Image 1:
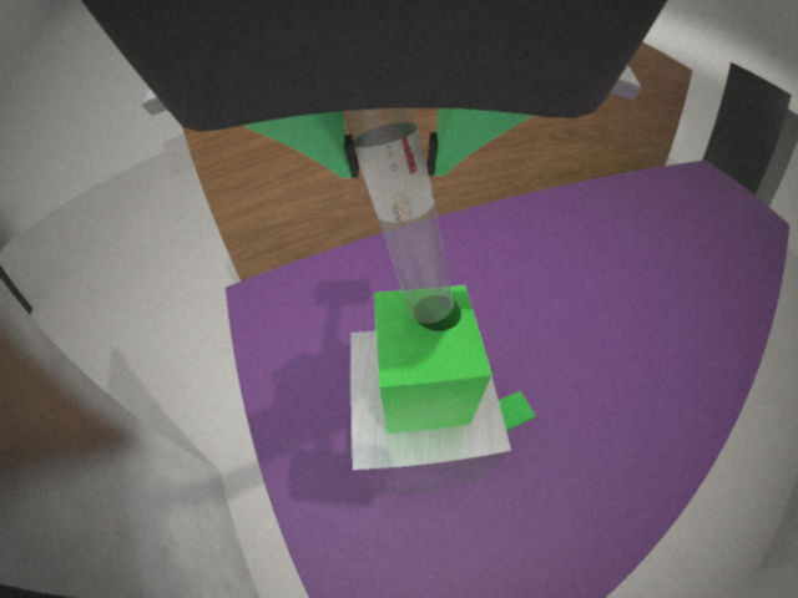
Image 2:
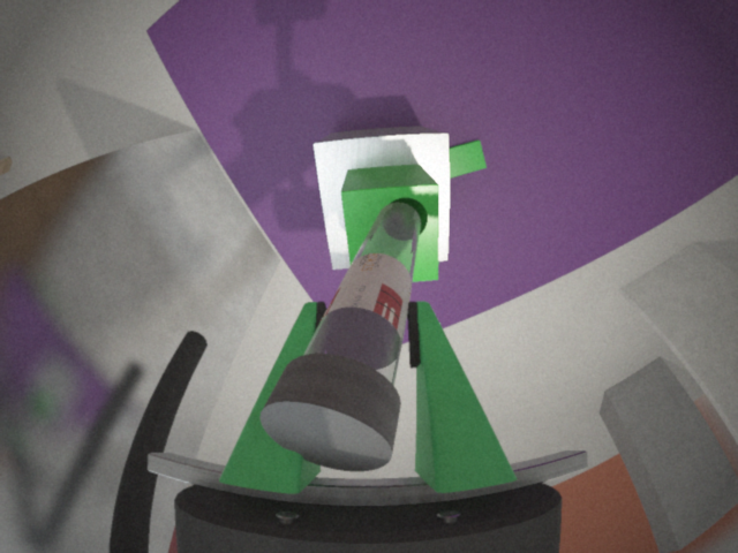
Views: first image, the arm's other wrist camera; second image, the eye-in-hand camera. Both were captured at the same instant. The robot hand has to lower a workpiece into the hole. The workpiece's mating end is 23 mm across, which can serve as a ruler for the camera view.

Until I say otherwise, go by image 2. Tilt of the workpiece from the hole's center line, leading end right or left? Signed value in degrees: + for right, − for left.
11
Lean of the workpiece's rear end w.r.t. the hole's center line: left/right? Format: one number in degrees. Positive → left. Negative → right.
11
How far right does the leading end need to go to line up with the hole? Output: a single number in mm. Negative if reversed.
3.7
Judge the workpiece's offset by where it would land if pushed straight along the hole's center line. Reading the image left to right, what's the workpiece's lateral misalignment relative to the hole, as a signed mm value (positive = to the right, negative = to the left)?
-3.7 mm
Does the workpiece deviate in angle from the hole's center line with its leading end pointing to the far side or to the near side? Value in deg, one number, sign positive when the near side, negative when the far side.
-4
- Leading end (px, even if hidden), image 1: (431, 306)
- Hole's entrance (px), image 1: (437, 312)
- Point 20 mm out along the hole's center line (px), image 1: (440, 285)
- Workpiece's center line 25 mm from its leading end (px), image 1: (422, 271)
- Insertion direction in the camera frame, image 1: [0.02, 0.68, 0.73]
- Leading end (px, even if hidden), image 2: (398, 222)
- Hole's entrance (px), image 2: (405, 219)
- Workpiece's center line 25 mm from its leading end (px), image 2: (392, 241)
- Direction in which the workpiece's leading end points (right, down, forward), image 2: [0.20, -0.50, 0.84]
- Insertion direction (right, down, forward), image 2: [-0.01, -0.51, 0.86]
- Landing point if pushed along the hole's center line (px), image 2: (397, 219)
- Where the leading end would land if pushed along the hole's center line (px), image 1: (430, 312)
